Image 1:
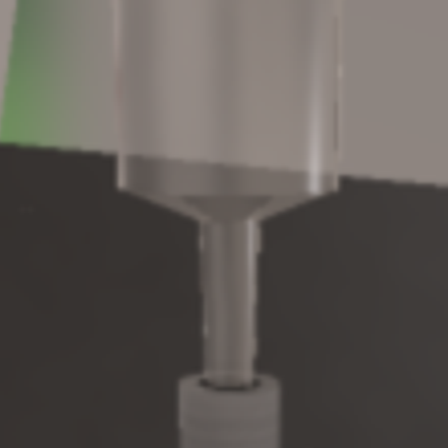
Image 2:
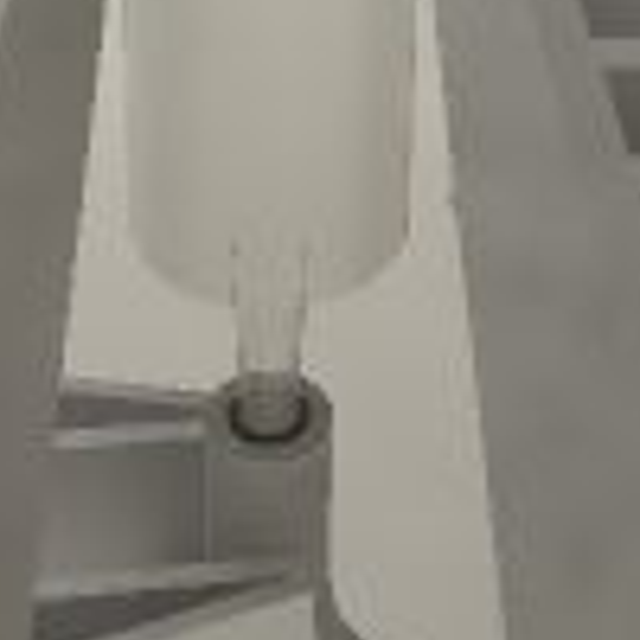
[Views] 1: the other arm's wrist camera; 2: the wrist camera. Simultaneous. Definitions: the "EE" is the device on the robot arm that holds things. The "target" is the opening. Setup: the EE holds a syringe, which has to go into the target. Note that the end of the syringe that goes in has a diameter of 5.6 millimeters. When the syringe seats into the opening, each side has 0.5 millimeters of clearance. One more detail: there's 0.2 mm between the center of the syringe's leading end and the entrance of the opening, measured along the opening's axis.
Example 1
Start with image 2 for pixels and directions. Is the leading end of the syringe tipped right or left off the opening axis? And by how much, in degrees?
0°
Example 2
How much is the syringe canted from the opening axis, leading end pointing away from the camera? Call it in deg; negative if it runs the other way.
0
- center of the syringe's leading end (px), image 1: [229, 381]
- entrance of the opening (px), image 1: [229, 383]
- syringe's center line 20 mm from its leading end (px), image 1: [228, 167]
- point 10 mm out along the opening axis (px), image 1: [229, 279]
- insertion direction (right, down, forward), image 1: [-0.01, 0.94, 0.34]
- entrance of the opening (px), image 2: [268, 414]
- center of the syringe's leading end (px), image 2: [268, 413]
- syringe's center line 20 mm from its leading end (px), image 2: [269, 196]
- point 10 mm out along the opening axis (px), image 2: [269, 309]
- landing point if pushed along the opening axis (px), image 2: [268, 414]
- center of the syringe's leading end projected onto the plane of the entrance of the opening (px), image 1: [229, 383]
